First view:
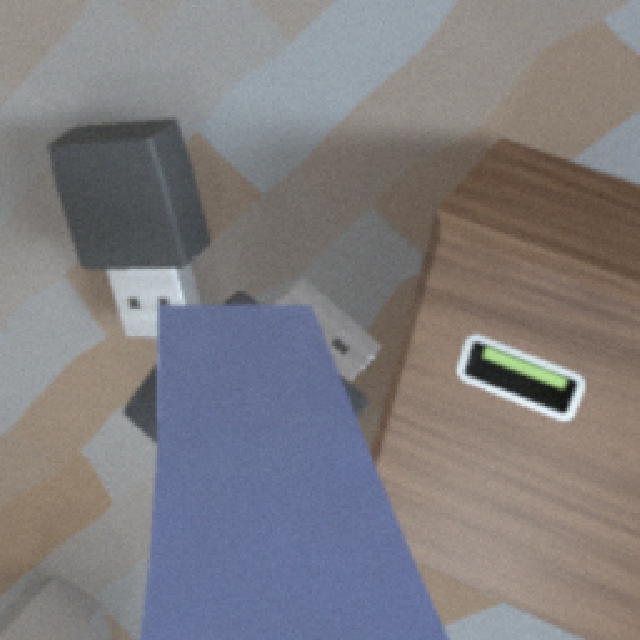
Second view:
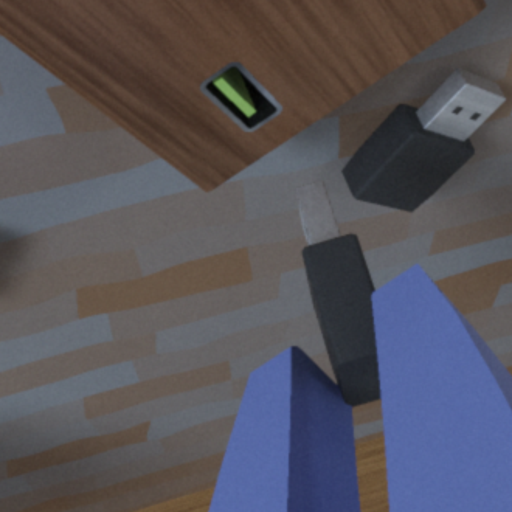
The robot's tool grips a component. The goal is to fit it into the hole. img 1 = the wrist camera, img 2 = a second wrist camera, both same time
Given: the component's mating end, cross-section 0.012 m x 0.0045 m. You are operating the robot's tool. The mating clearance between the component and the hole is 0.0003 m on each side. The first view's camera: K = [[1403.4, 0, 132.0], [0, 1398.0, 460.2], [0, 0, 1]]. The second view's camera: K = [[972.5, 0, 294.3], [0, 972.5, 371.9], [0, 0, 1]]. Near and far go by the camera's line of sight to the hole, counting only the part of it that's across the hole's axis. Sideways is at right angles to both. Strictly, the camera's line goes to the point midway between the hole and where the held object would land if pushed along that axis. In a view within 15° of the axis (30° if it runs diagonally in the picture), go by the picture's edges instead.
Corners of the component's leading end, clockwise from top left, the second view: [294, 187], [322, 178], [329, 220], [302, 228]
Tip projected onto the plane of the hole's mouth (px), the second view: [297, 170]
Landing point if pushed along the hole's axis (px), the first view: [357, 296]

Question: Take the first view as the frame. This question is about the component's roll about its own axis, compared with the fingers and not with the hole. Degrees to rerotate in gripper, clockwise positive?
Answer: -28°

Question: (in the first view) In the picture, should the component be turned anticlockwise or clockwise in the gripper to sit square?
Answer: anticlockwise
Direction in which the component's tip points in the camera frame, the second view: [-0.25, -0.88, 0.40]
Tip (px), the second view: [312, 204]

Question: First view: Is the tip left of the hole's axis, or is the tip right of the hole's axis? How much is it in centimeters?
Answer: Left, 2.1 cm

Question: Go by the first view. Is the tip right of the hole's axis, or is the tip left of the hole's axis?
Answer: Left

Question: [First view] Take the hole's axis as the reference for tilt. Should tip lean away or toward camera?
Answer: toward
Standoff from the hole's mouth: 0.7 cm
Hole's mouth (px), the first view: [520, 377]
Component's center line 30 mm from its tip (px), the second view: [366, 373]
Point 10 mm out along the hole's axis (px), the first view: [490, 422]
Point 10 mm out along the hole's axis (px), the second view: [264, 151]
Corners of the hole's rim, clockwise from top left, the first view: [473, 338], [580, 380], [566, 416], [462, 374]

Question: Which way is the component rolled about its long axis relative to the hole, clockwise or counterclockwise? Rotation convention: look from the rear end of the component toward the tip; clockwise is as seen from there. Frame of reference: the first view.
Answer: Clockwise

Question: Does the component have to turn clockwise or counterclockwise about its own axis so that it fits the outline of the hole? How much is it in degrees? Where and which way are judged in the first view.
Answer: Counterclockwise, 22 degrees
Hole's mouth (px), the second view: [242, 98]
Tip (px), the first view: [332, 323]

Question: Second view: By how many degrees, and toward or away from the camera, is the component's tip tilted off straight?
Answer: 2 degrees, toward the camera.

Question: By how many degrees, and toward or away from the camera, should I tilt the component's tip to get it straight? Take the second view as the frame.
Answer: 2 degrees, away from the camera.
